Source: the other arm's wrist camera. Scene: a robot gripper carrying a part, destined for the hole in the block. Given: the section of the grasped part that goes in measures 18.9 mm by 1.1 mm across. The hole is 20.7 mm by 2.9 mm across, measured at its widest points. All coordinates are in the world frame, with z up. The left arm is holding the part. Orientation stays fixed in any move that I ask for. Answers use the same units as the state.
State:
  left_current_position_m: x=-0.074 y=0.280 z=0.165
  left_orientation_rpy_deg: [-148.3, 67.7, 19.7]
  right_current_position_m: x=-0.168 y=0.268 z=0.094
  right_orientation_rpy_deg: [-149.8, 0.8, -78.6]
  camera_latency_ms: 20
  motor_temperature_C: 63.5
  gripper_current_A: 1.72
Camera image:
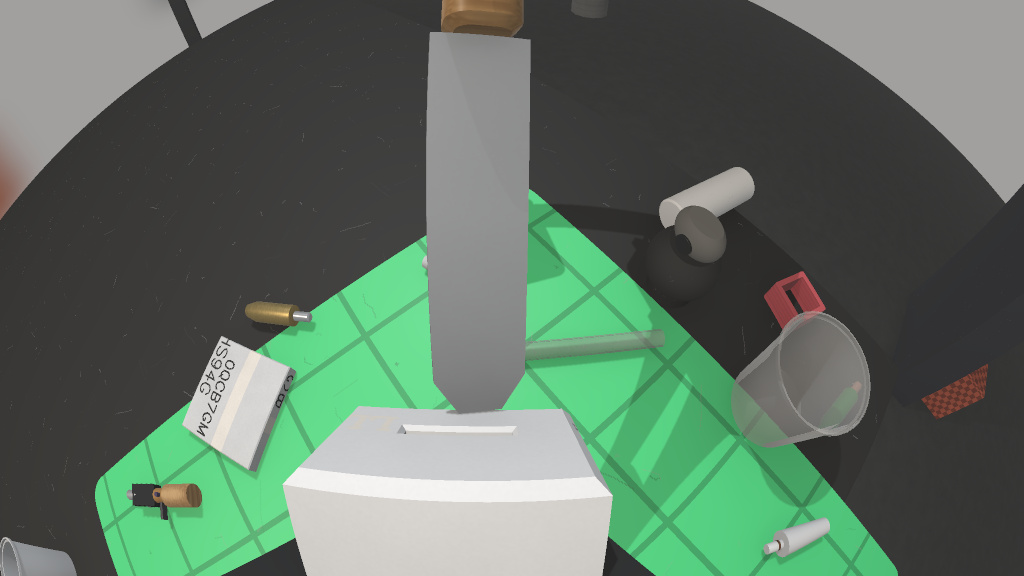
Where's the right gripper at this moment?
x=-0.168 y=0.268 z=0.094
